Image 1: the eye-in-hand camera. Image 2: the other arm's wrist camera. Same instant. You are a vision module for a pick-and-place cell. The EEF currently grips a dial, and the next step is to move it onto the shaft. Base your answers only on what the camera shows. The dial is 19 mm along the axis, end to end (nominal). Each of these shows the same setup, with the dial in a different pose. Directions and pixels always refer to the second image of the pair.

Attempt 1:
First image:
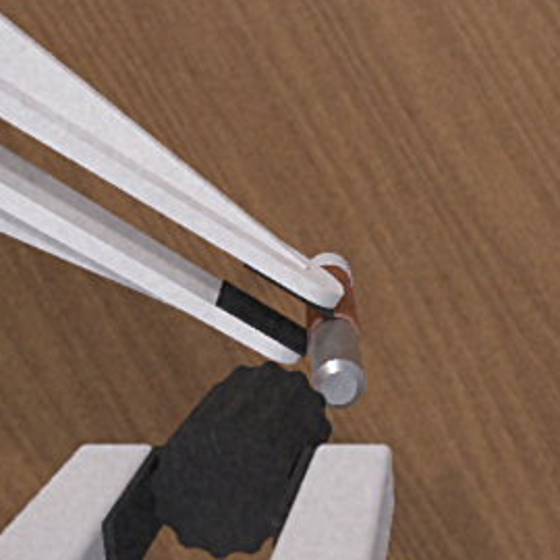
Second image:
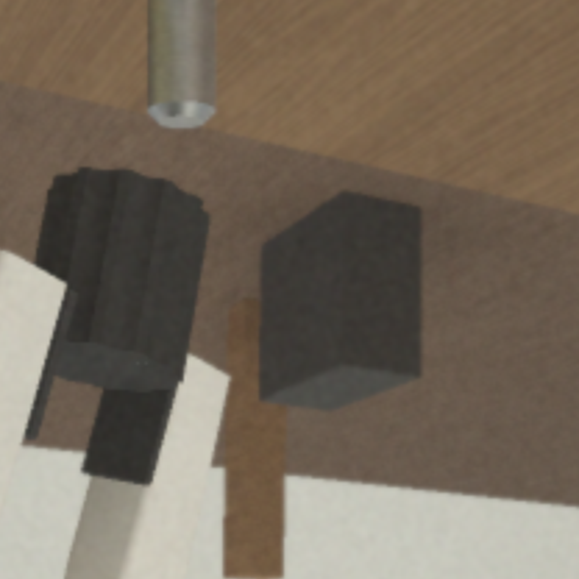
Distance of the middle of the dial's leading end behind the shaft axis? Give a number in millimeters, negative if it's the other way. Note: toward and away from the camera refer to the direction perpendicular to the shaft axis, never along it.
-8.5
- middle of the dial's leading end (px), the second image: (129, 204)
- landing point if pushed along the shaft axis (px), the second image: (129, 101)

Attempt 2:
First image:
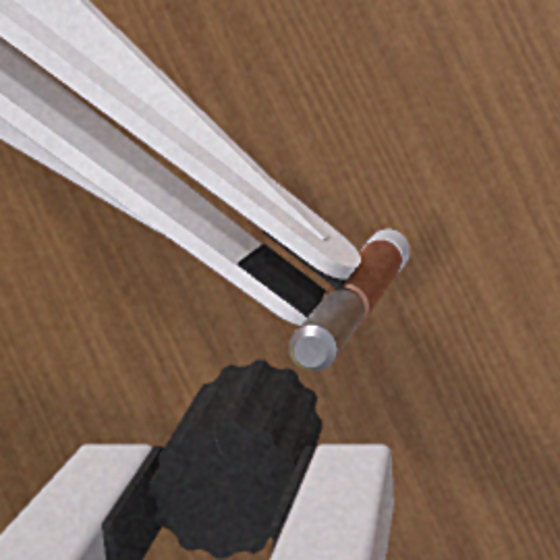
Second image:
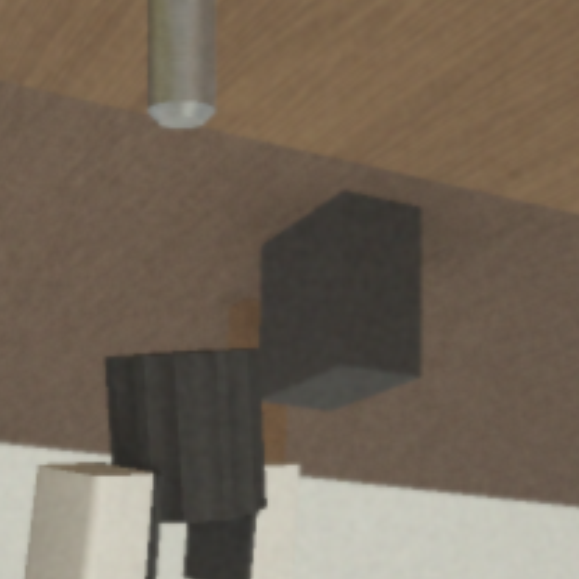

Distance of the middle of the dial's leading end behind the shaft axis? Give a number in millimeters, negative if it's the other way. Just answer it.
0.0
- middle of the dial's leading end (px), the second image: (181, 352)
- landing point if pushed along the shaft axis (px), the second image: (181, 122)

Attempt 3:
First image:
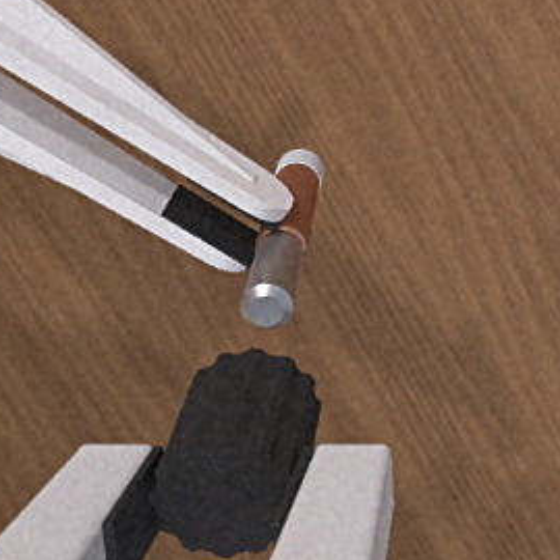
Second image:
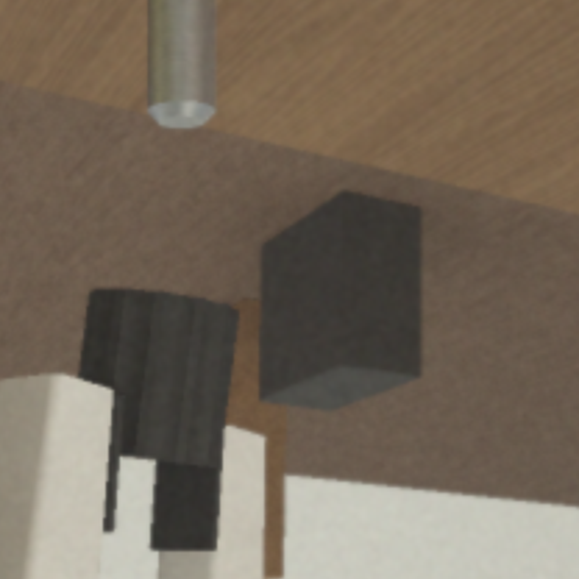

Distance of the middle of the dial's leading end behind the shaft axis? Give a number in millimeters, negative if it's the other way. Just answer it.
2.5
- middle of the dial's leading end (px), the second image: (164, 301)
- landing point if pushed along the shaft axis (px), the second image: (164, 127)

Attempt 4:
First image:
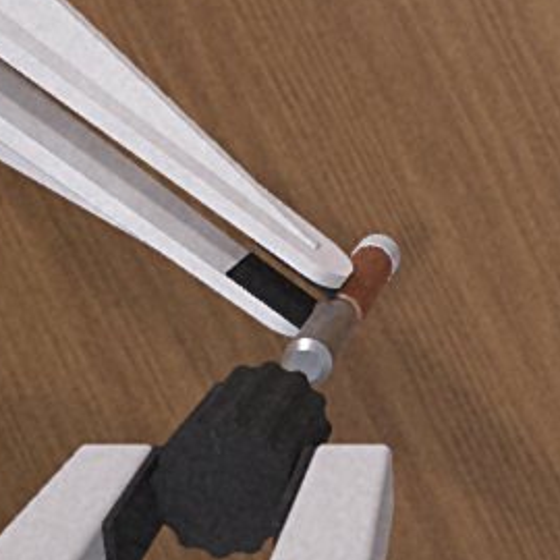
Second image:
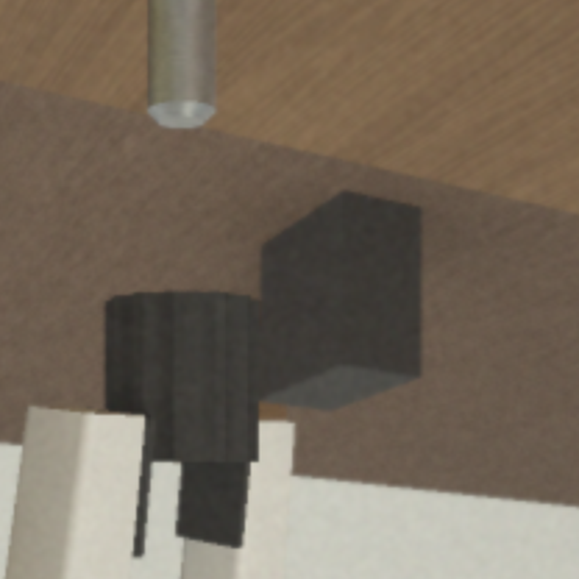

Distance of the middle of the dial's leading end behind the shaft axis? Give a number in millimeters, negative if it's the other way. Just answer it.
0.0
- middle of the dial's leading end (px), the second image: (181, 300)
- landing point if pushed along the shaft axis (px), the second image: (181, 122)

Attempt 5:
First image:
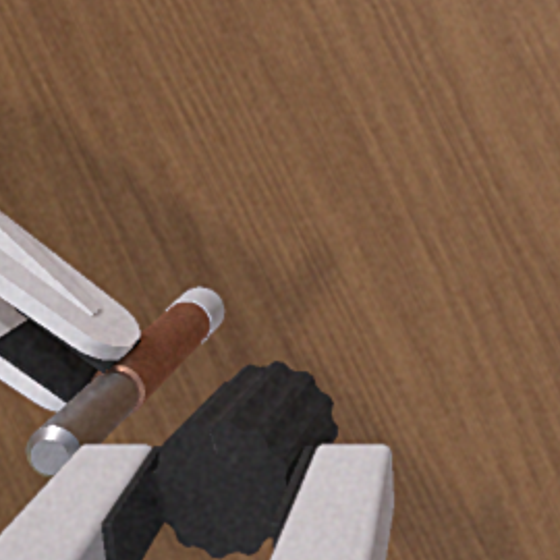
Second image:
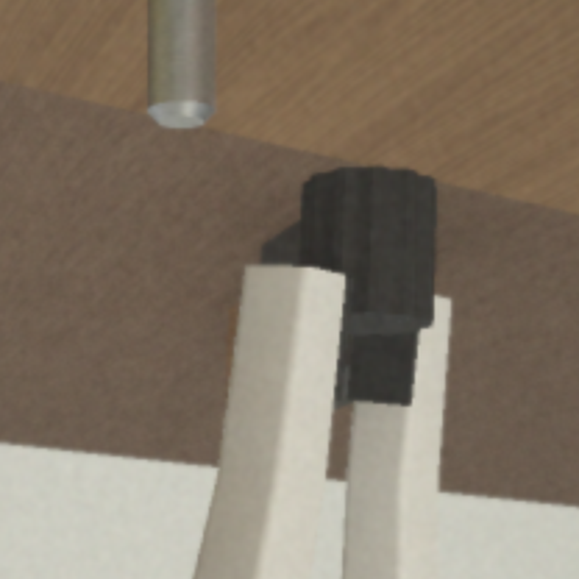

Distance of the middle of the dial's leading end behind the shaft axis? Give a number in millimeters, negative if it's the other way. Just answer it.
24.7
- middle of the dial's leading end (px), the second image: (369, 185)
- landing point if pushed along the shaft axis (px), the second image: (369, 166)

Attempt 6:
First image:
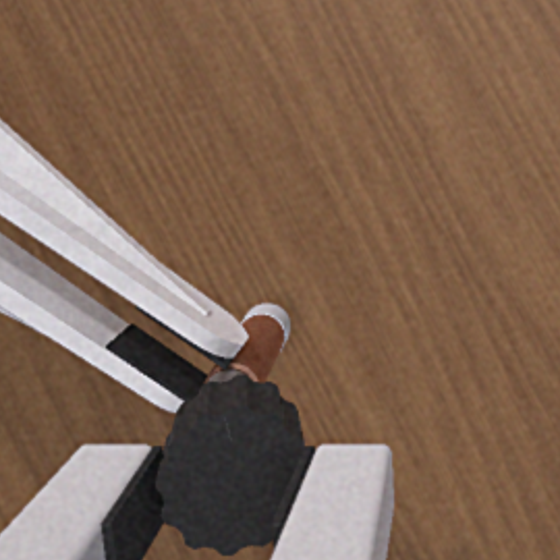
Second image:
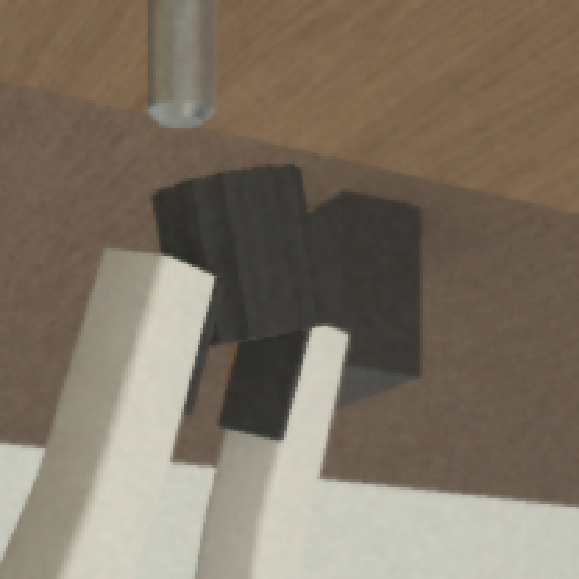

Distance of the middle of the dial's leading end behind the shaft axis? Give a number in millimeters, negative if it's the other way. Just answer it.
3.3
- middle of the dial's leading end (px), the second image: (225, 182)
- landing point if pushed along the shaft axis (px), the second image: (225, 129)
